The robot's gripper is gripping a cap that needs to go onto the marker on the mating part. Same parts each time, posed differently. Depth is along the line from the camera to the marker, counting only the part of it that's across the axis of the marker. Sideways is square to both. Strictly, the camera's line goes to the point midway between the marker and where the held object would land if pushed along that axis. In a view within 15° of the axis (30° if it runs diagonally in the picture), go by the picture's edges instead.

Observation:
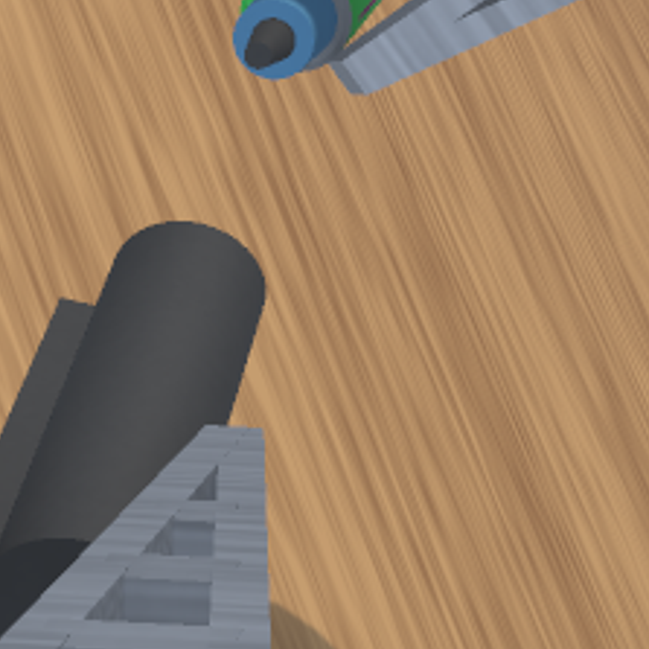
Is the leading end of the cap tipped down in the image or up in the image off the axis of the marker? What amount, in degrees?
up, 19°

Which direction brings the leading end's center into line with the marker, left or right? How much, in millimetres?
right, 0.5 mm

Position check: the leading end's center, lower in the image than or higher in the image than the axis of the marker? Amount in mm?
lower, 11.9 mm

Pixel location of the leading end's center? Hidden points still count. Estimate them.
[189, 282]

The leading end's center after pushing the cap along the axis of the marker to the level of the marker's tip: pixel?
[256, 194]

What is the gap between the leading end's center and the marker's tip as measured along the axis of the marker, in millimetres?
25.0 mm

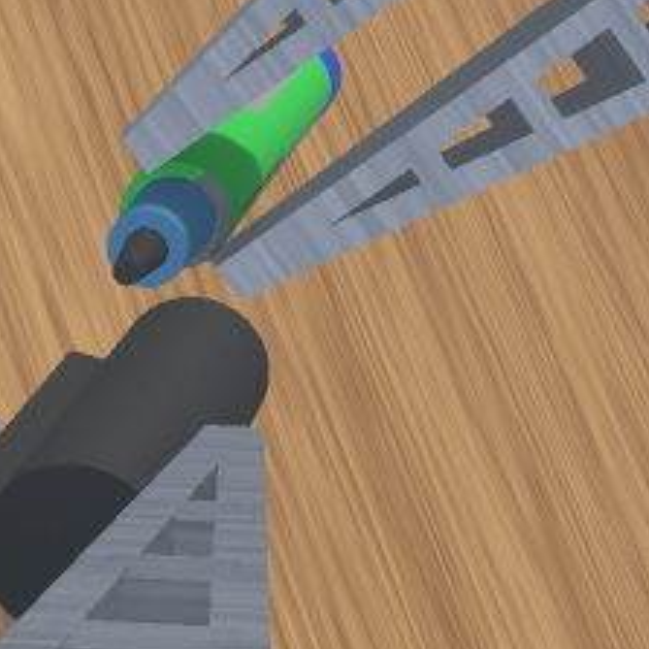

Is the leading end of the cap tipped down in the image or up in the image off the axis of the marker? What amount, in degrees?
0°

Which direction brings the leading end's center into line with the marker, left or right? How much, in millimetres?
left, 10.4 mm

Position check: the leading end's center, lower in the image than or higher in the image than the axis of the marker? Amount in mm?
lower, 1.1 mm

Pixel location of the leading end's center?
[195, 368]

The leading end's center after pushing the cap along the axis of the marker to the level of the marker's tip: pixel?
[250, 285]

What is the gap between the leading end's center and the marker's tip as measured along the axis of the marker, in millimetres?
20.7 mm

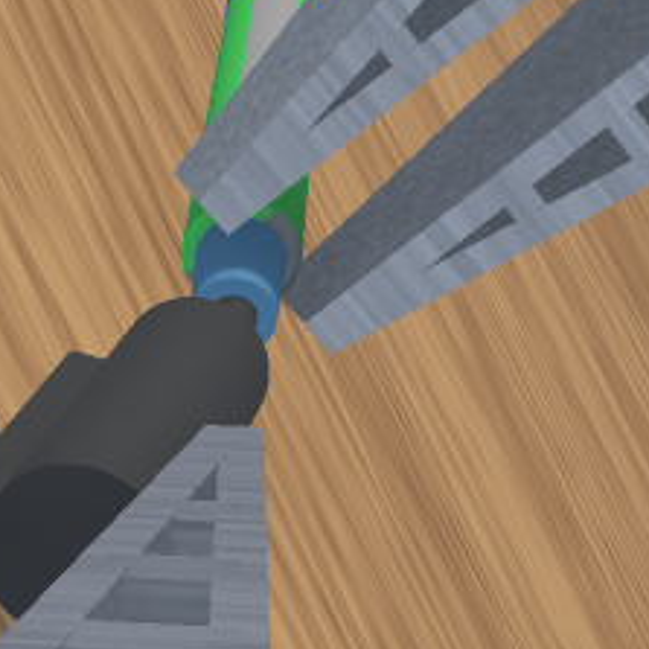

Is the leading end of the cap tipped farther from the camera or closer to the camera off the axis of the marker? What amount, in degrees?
farther, 9°

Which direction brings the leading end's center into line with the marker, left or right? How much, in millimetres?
right, 2.3 mm

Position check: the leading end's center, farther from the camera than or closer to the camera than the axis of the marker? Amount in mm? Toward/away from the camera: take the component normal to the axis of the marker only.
closer, 2.6 mm

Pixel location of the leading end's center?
[195, 368]

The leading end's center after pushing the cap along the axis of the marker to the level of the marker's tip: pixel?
[201, 326]

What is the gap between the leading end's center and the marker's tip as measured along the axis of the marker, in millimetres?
6.4 mm

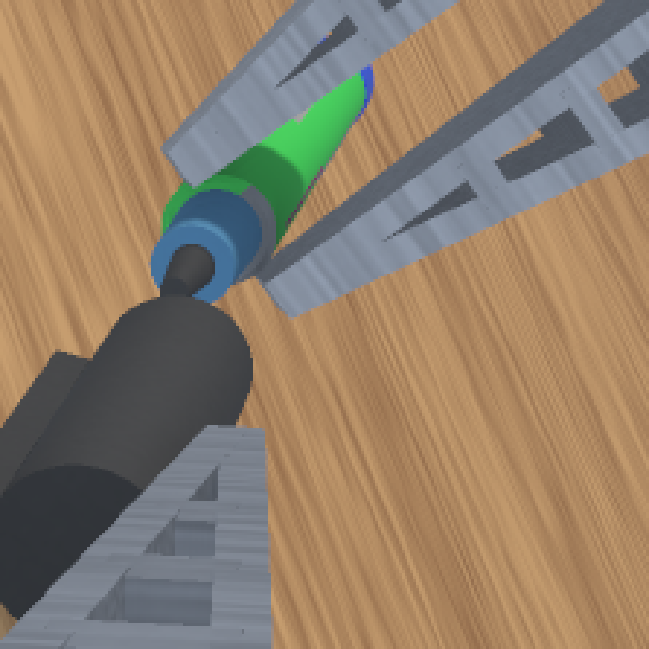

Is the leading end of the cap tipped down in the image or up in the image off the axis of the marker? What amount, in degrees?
0°

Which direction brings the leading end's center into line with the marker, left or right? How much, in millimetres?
left, 3.0 mm

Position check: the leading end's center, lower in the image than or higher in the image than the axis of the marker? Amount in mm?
lower, 1.7 mm

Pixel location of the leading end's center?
[177, 366]

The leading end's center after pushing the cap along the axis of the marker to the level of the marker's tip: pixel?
[213, 312]

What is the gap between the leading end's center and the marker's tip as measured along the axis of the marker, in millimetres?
12.9 mm

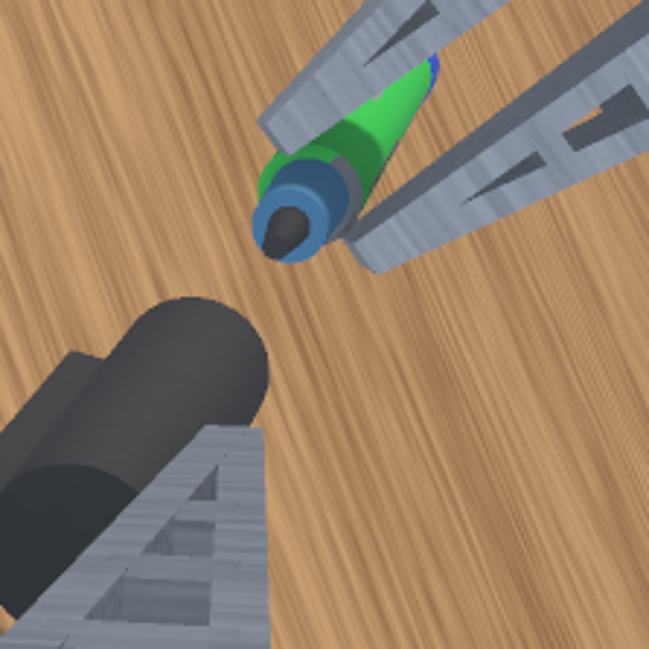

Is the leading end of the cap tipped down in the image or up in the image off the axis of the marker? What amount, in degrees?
0°

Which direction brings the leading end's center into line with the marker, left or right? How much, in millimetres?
0.0 mm

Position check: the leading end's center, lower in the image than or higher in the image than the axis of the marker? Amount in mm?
0.0 mm

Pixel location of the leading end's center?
[195, 368]

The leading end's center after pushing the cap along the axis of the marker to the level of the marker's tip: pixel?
[275, 247]

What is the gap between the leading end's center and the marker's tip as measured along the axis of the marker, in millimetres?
31.9 mm

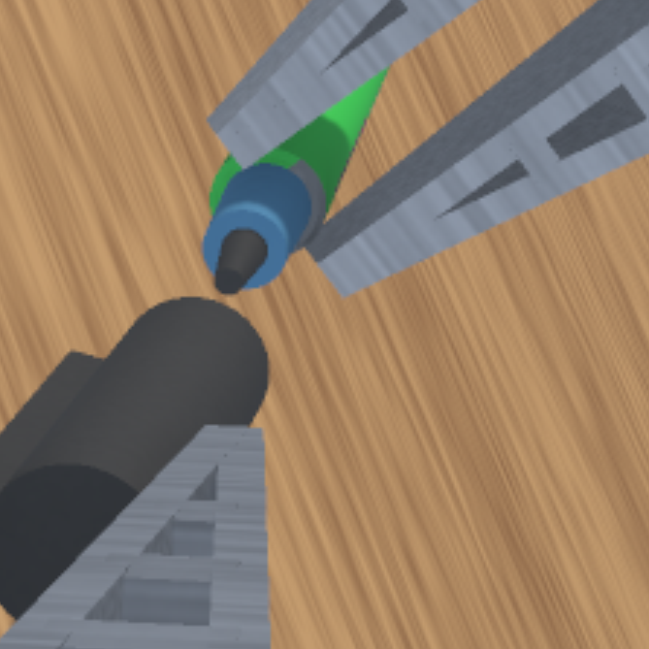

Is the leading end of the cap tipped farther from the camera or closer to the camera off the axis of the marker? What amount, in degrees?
farther, 5°

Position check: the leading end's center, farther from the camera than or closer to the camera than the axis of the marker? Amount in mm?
farther, 1.7 mm

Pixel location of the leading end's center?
[195, 368]

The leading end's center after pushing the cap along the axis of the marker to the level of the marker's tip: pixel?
[227, 303]

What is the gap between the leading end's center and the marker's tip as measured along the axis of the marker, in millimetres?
12.3 mm

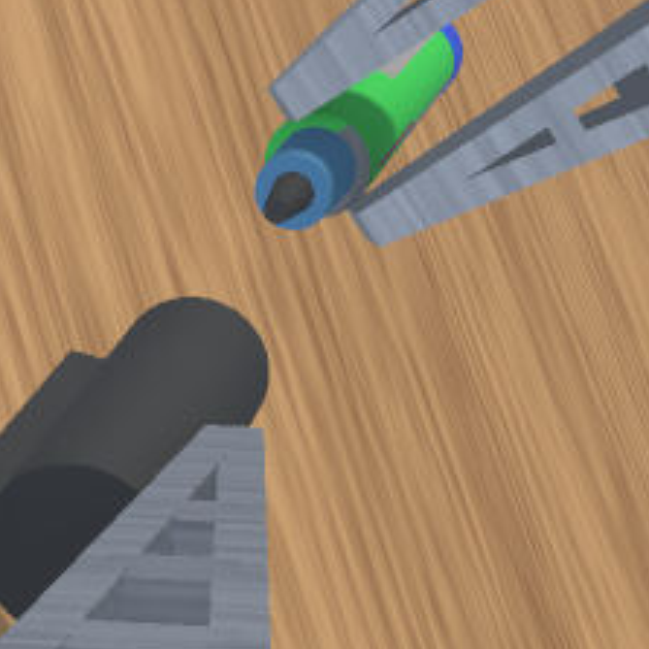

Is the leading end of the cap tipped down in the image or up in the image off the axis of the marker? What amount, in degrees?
up, 1°

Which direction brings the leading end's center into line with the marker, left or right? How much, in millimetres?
left, 0.3 mm

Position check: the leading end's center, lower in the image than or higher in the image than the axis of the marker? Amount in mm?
lower, 4.7 mm

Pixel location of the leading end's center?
[195, 368]

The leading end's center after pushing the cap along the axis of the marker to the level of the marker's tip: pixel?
[281, 263]

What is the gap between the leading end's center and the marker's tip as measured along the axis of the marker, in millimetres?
29.5 mm

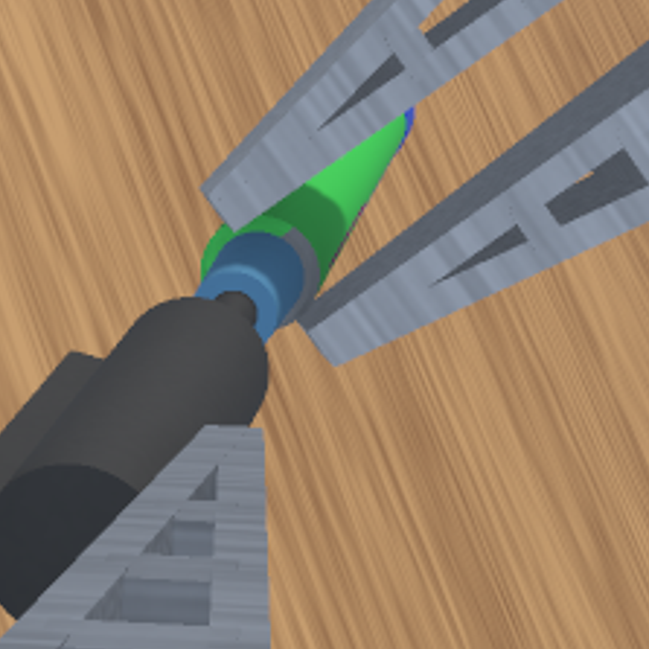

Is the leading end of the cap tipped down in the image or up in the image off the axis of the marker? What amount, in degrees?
0°

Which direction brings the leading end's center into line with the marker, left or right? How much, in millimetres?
right, 0.2 mm

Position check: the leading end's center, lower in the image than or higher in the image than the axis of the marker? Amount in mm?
0.0 mm

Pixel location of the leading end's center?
[195, 368]

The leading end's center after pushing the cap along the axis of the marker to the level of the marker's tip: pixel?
[212, 341]

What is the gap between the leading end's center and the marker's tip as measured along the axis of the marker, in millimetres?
6.1 mm
